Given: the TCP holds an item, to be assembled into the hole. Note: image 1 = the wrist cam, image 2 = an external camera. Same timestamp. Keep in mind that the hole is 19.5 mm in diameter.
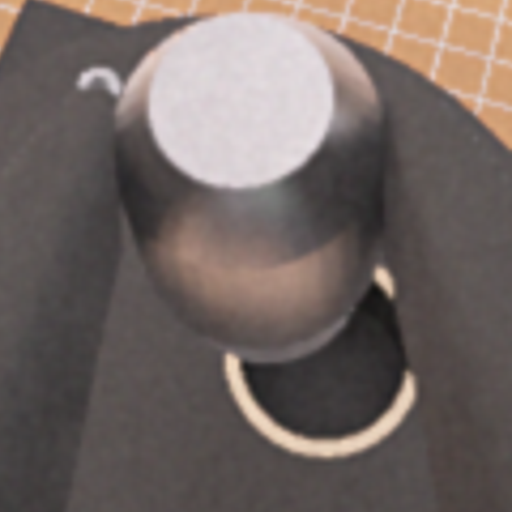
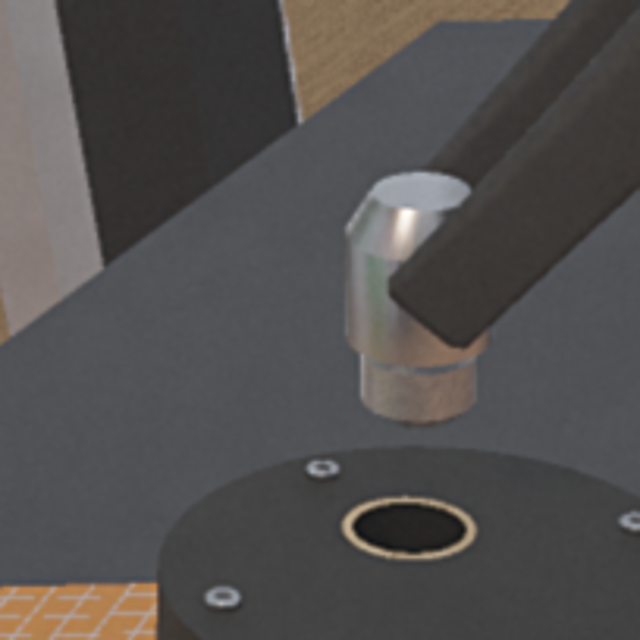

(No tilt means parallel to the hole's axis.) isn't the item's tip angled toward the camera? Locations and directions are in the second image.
no
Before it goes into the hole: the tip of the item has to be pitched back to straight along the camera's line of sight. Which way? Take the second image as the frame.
Toward the lens
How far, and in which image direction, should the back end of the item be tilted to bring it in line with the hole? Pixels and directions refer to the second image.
3° to the right
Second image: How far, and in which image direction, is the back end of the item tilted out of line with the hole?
3° to the left
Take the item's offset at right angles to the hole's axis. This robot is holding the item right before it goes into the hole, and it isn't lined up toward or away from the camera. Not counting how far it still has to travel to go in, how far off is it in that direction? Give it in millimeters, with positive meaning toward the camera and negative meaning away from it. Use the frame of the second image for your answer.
+5 mm
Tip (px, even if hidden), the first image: (270, 275)
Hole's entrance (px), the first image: (323, 348)
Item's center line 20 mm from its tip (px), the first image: (256, 193)
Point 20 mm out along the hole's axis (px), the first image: (323, 291)
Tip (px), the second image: (419, 410)
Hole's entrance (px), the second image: (409, 527)
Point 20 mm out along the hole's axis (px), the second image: (416, 422)
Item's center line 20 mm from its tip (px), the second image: (420, 301)
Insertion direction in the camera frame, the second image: [-0.12, 0.92, 0.36]
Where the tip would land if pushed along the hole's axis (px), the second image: (410, 542)
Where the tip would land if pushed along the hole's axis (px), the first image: (276, 348)
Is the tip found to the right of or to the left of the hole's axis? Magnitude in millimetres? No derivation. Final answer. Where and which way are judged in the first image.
Left, 5 mm
